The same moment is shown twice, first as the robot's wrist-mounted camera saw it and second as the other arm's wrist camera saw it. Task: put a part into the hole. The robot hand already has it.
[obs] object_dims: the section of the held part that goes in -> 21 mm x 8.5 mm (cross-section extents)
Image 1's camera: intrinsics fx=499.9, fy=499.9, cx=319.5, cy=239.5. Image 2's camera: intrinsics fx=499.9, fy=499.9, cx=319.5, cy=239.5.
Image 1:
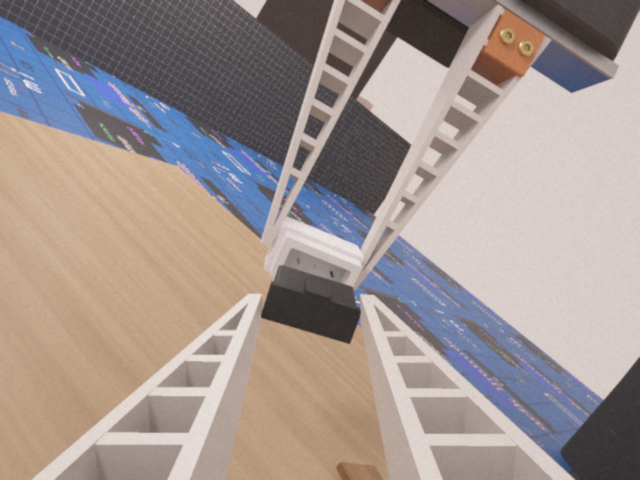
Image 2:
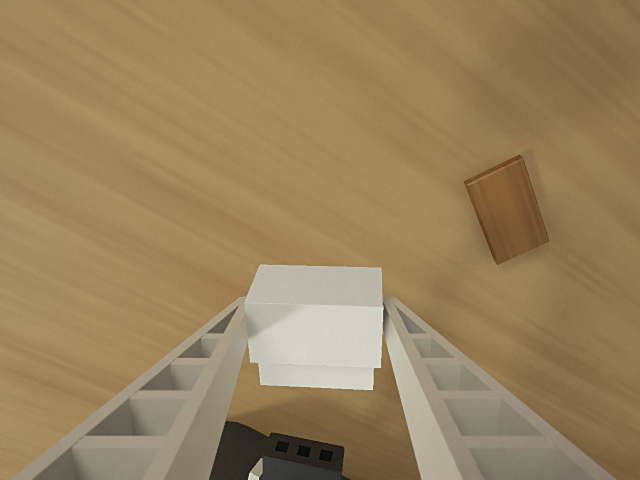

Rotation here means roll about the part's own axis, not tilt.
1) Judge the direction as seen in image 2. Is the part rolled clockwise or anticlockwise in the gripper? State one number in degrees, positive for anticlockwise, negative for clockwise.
17
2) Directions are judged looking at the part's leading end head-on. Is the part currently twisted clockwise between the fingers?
no
